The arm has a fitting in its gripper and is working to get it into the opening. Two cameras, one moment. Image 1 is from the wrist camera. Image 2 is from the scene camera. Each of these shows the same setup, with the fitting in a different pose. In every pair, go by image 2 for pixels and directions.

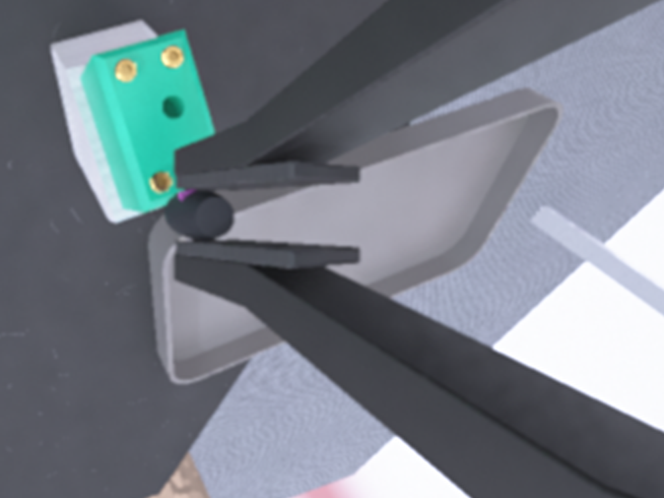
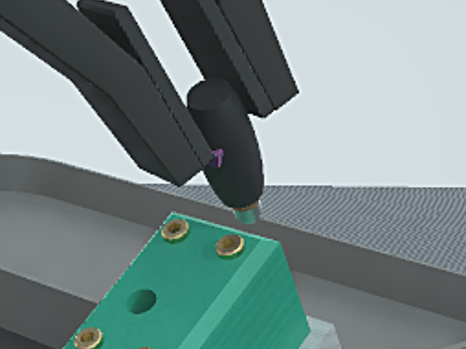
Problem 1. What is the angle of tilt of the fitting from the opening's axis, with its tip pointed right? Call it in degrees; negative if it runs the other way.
-1
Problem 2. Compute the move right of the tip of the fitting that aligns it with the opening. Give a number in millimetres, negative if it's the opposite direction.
-21.5
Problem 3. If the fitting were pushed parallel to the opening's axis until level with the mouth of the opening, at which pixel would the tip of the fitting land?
(250, 218)
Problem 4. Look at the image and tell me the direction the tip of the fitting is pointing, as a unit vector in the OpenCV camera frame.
[0.35, 0.63, 0.70]
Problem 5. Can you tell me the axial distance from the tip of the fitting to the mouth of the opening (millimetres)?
0.2 mm

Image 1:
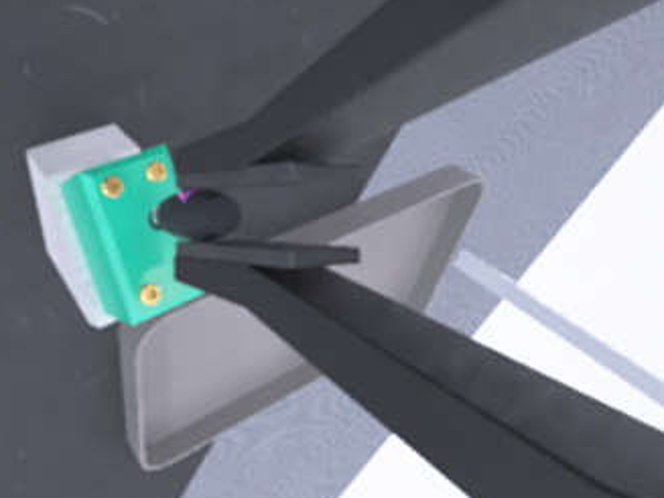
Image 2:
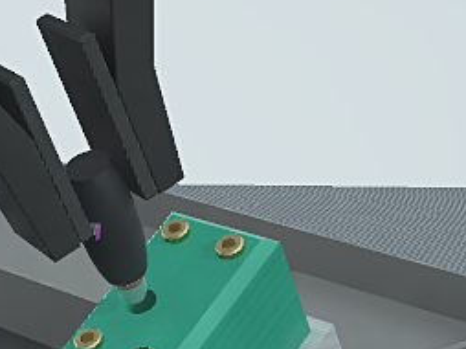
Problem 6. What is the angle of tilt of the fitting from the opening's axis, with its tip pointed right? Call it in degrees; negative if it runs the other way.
-3
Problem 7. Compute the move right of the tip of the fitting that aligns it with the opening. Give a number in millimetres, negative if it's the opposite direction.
0.5
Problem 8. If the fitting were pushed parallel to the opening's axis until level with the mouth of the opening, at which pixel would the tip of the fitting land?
(140, 306)
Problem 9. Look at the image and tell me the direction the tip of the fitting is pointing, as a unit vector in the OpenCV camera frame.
[0.32, 0.70, 0.64]
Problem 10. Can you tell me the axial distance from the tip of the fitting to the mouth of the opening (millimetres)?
2.5 mm

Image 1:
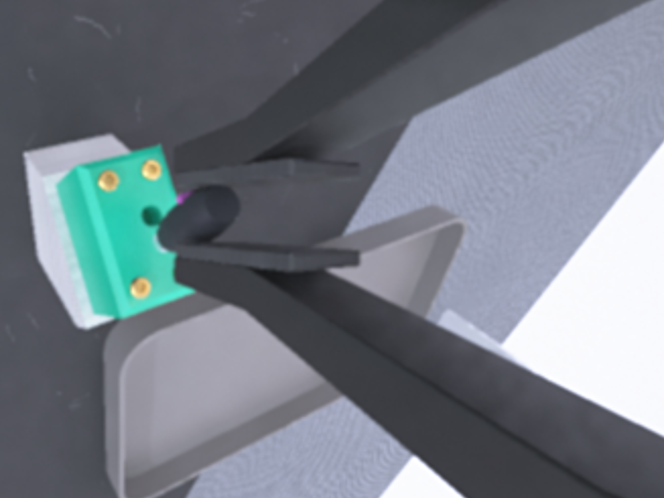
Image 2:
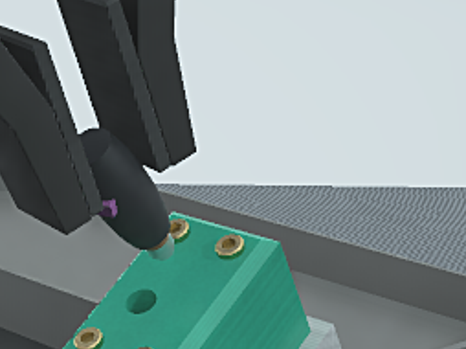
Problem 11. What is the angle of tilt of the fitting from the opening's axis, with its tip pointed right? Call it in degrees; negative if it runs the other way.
9
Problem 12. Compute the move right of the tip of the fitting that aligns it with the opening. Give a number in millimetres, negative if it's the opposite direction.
-6.7
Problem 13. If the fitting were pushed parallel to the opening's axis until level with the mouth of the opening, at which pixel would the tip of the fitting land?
(175, 276)
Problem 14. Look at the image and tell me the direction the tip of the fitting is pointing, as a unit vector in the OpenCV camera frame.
[0.48, 0.53, 0.70]
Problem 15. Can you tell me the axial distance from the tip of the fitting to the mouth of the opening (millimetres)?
5.8 mm

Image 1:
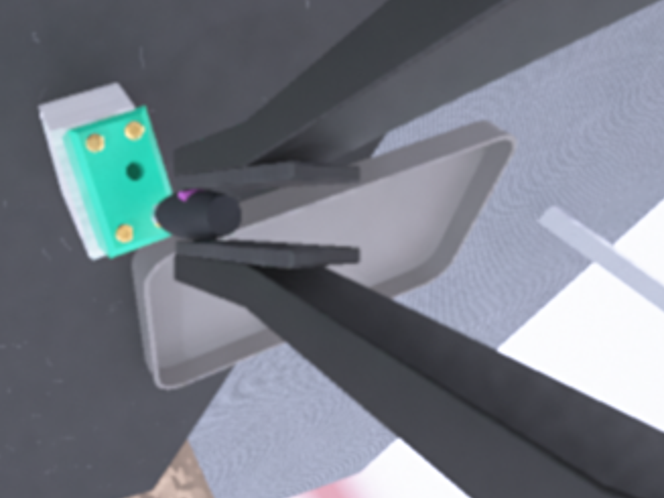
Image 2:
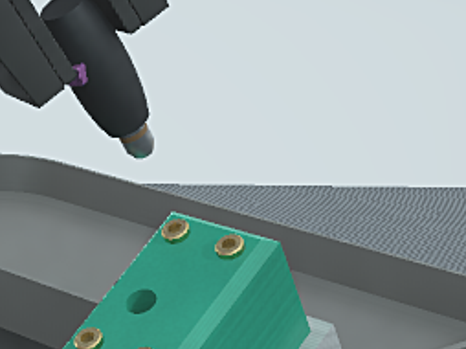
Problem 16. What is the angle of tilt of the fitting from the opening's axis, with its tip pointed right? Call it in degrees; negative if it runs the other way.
5
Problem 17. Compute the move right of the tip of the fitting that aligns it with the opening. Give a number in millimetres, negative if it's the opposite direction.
-9.7
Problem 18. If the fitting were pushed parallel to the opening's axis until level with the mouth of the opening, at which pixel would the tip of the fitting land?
(190, 264)
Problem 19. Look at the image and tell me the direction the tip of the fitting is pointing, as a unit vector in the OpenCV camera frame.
[0.47, 0.69, 0.55]
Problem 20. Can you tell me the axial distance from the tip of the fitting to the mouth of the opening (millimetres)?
25.4 mm

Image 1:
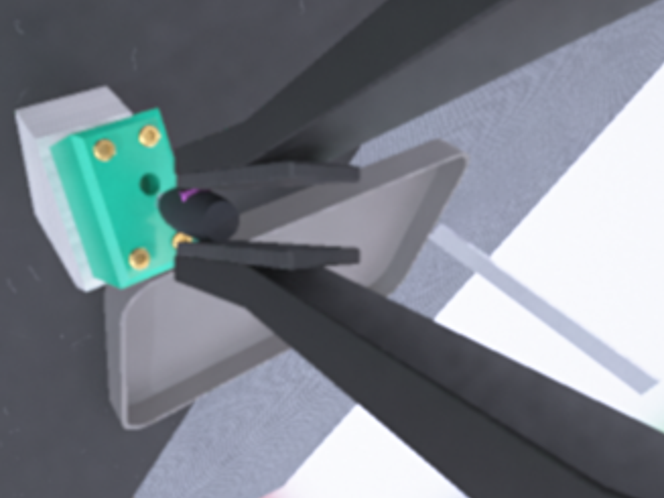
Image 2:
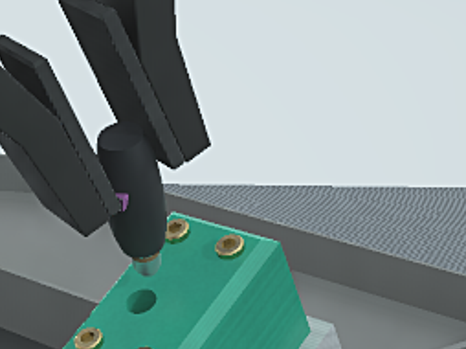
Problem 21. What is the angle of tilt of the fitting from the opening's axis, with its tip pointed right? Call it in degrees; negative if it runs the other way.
-9
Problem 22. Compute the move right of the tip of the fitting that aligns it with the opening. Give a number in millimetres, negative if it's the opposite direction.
-3.2
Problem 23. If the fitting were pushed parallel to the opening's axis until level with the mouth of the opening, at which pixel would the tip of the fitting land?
(153, 281)
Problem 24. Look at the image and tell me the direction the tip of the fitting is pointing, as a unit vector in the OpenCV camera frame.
[0.22, 0.70, 0.68]
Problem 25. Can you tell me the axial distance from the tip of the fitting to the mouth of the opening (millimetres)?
2.8 mm
